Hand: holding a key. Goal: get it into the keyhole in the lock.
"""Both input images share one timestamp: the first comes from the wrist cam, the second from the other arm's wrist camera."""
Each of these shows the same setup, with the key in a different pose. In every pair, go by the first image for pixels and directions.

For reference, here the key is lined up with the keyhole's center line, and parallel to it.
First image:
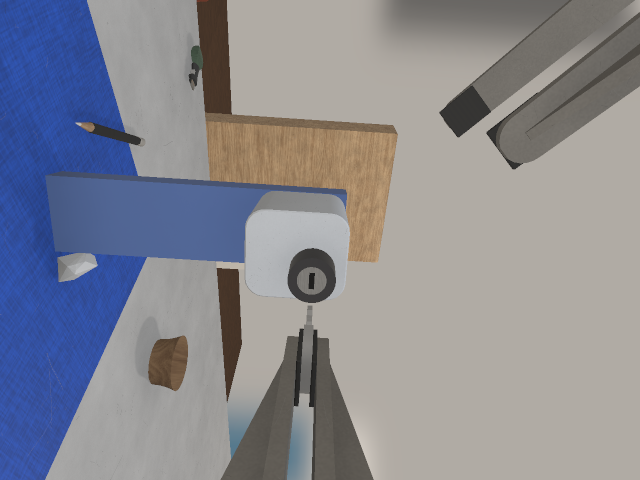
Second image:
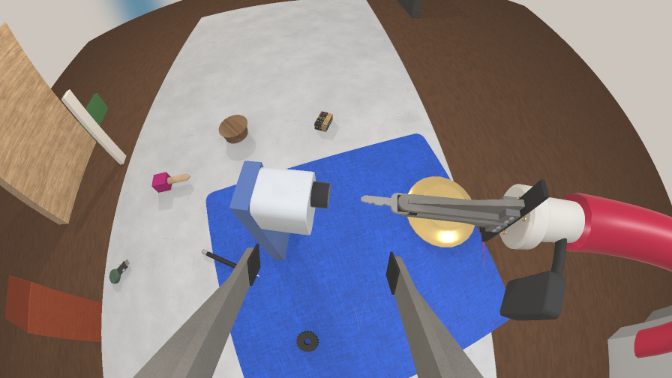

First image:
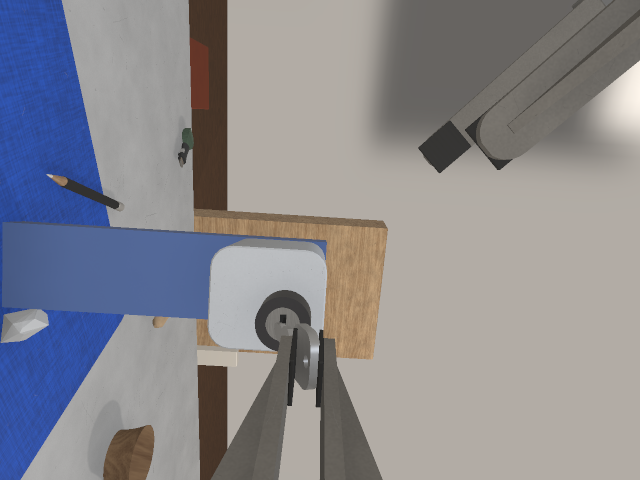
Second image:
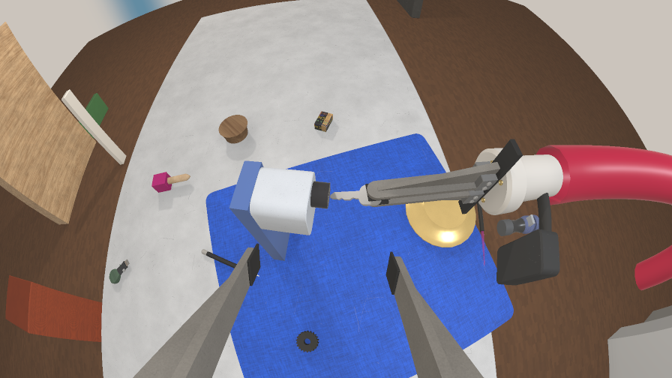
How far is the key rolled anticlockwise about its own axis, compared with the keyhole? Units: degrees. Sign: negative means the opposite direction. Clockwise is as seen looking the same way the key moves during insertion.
0

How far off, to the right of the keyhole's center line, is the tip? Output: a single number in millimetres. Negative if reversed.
-2.0

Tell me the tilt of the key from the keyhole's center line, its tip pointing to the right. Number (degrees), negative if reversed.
-19
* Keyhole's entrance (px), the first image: [282, 324]
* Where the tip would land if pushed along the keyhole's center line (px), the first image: [277, 325]
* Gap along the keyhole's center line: 1.4 mm

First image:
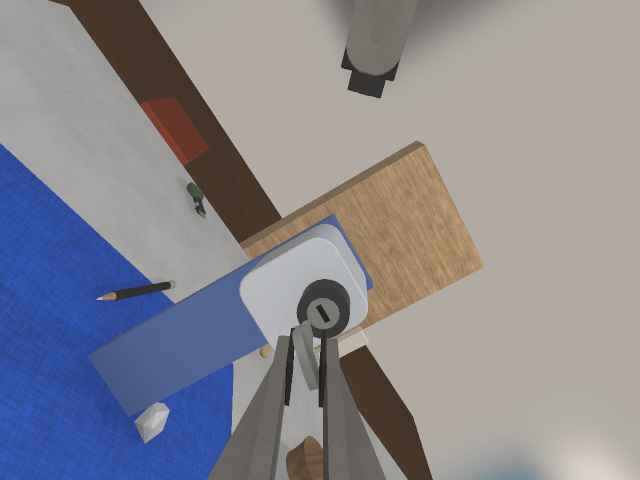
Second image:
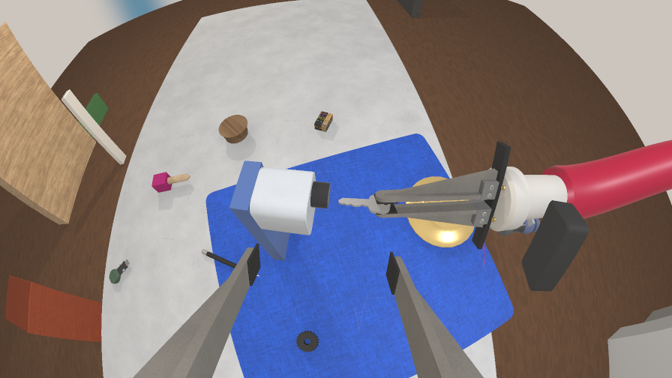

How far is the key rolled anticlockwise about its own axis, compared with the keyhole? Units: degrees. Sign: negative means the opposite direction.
-12

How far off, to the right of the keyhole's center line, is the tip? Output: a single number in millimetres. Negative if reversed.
-5.1

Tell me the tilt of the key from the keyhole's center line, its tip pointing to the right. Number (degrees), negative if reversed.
-5
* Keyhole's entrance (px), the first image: [323, 313]
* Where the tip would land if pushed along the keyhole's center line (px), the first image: [309, 315]
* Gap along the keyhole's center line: 8.6 mm
